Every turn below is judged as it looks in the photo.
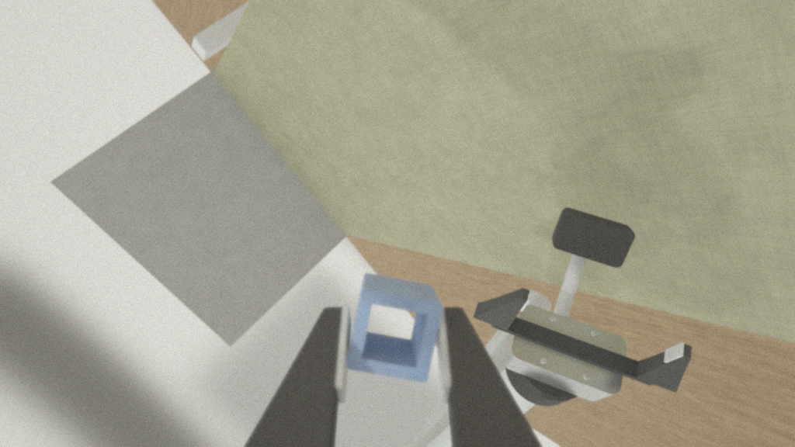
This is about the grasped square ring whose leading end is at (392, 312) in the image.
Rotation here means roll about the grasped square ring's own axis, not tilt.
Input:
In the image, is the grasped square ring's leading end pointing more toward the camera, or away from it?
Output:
Away
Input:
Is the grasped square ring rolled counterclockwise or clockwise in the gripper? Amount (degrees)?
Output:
Clockwise, 11°
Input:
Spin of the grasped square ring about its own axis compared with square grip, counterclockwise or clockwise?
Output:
Clockwise
